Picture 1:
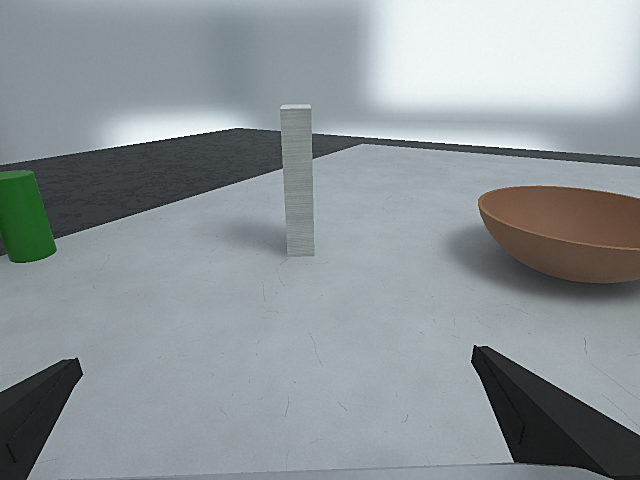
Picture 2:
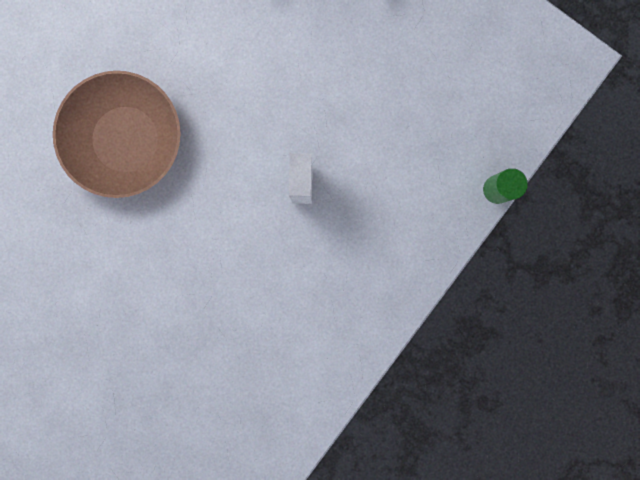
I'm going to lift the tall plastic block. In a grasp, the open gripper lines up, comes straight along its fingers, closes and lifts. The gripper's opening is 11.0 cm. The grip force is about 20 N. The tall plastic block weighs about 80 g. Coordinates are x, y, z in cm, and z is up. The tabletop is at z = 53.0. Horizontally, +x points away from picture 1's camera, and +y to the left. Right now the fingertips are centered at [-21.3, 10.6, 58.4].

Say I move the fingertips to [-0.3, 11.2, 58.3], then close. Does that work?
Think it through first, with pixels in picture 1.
Open fingertips: [227, 181] and [368, 178]
Their height above the table: 5.3 cm
Way in: clear.
The fingers overlap it by 2.8 cm from their tips.
Width at the pads: 2.0 cm
Once gripped, the pads press on it head-on.
Weight: about 80 g
Center of mass: [298, 181]
The pads can hold that.
Answer: Yes.
